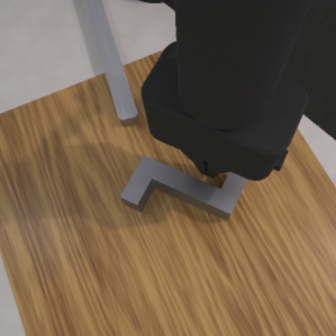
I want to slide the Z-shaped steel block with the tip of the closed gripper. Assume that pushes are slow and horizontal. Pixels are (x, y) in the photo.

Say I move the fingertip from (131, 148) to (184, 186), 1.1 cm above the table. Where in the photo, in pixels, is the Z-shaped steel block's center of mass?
(186, 188)

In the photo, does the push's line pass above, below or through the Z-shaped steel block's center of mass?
Through it

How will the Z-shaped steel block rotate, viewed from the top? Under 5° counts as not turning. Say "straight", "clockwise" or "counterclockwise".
straight
